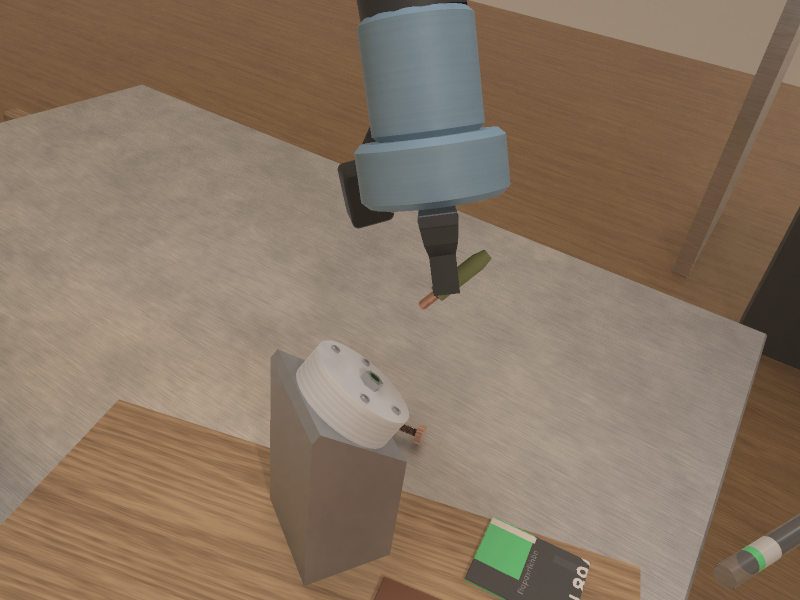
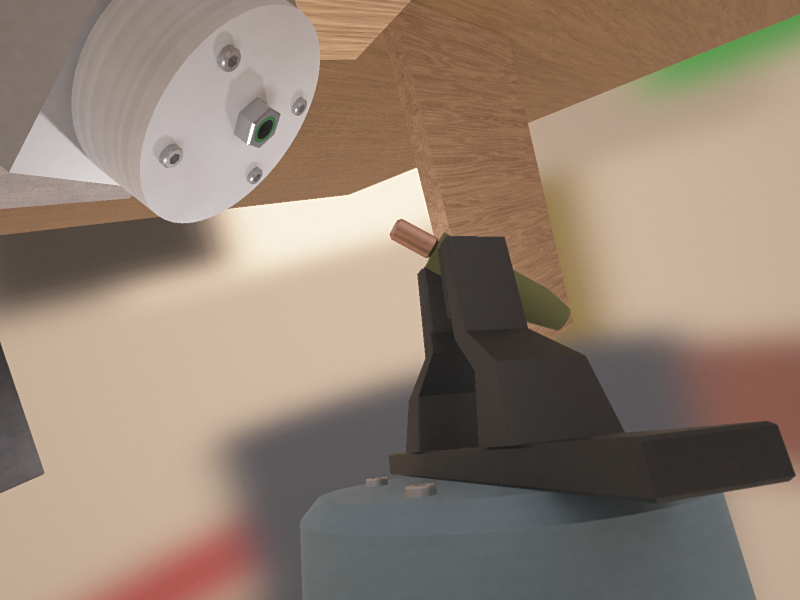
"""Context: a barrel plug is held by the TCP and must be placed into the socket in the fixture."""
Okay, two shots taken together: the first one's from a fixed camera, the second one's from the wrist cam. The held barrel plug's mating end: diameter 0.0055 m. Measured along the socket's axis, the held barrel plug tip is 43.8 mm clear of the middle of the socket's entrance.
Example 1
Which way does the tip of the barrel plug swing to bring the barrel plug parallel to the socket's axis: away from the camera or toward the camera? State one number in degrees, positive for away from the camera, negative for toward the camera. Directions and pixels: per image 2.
5
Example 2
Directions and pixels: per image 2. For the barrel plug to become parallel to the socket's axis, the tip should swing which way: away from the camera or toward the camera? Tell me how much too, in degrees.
away, 5 degrees
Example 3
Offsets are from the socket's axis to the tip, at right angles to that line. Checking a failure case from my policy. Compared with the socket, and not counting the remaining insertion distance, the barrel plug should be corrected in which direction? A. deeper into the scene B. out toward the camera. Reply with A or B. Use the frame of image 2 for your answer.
A
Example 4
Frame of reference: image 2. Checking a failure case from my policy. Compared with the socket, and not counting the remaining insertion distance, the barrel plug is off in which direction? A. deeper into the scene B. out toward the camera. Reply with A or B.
B
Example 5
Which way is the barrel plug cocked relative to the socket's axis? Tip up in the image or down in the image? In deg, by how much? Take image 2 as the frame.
down, 9 degrees
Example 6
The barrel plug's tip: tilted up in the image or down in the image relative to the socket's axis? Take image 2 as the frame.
down
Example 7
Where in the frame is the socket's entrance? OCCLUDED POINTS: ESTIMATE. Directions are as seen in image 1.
[374, 377]
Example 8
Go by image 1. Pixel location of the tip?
[420, 306]
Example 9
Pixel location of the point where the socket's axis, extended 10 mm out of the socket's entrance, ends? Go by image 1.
[386, 364]
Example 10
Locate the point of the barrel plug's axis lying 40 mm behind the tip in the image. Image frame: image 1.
[479, 260]
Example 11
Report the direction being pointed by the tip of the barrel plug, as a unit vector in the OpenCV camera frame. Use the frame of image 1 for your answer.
[-0.77, 0.61, 0.17]
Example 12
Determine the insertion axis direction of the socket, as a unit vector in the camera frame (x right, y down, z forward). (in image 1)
[-0.64, 0.74, 0.20]
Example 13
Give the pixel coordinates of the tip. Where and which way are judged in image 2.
[393, 227]
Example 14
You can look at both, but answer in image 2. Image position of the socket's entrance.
[265, 129]
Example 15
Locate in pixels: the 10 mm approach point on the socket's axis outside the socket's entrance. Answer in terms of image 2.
[294, 152]
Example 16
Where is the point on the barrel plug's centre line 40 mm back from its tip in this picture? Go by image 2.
[542, 308]
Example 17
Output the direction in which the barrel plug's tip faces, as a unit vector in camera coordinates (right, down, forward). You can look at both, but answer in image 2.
[-0.88, -0.47, -0.02]
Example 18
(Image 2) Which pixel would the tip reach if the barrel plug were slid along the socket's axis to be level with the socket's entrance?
[248, 115]
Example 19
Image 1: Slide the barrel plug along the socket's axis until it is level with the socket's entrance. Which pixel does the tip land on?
[368, 365]
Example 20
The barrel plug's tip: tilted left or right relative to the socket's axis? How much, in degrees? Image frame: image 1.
left, 10 degrees
